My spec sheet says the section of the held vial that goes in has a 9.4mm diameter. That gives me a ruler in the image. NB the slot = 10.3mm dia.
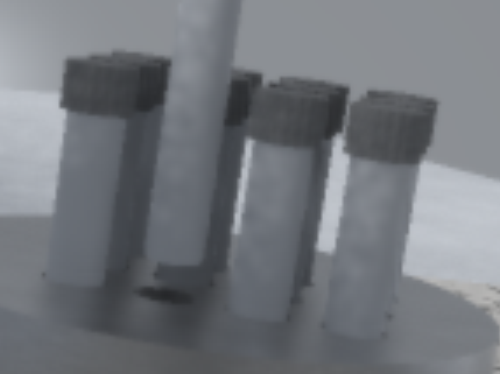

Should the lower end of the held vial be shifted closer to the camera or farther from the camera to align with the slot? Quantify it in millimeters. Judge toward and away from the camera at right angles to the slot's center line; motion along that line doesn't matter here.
Hard to tell from this view: probably between 6.0 mm closer and 6.0 mm farther. A closer look or another angle would help.
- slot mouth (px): [165, 295]
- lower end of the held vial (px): [173, 260]
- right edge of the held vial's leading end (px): [199, 263]
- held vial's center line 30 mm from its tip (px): [201, 69]
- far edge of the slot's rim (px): [166, 288]
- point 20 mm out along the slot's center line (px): [183, 169]
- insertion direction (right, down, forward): [-0.13, 0.97, 0.20]
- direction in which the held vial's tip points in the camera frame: [-0.13, 0.97, 0.20]
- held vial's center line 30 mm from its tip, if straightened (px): [201, 69]
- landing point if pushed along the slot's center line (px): [168, 295]
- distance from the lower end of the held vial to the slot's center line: 0.7 mm
